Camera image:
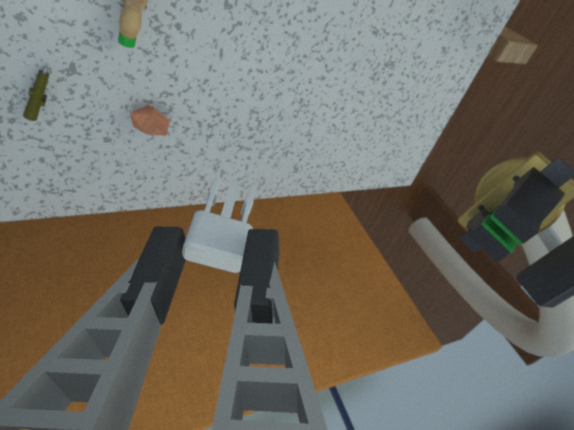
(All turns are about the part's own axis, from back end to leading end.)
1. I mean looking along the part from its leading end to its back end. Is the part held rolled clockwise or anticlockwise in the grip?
Anticlockwise
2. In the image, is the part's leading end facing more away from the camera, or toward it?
Away
